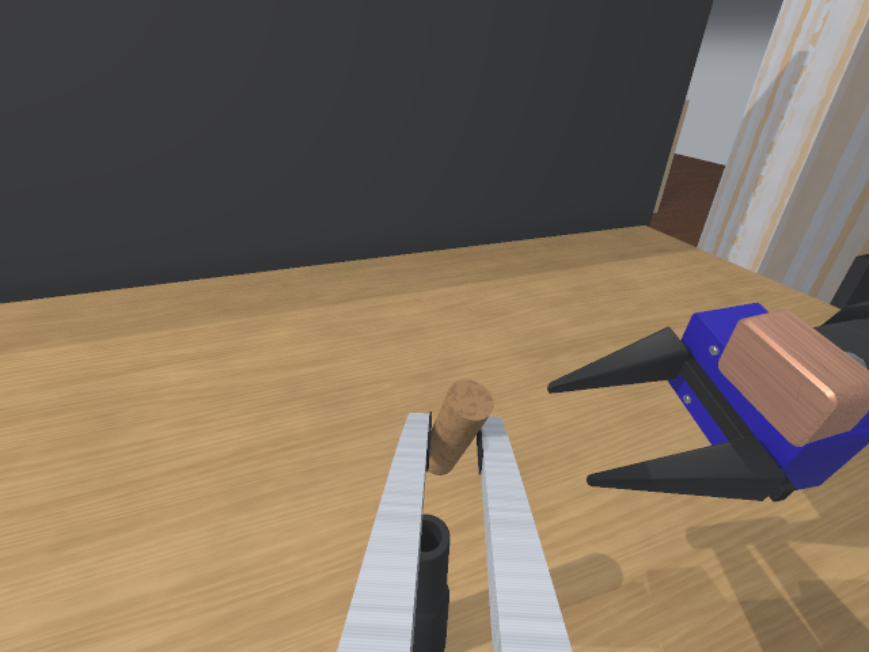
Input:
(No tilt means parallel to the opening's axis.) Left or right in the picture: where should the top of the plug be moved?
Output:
Left

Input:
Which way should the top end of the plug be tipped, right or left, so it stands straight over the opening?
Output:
It should be tipped left.

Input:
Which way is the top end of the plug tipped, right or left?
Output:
It's tipped right.

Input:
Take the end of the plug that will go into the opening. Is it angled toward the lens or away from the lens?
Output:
Away from the lens

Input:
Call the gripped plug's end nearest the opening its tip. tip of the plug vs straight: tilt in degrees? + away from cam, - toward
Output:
+14°

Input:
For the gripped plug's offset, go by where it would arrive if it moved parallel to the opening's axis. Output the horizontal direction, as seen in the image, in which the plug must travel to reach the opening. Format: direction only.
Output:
left

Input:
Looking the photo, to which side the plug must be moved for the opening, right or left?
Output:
Left
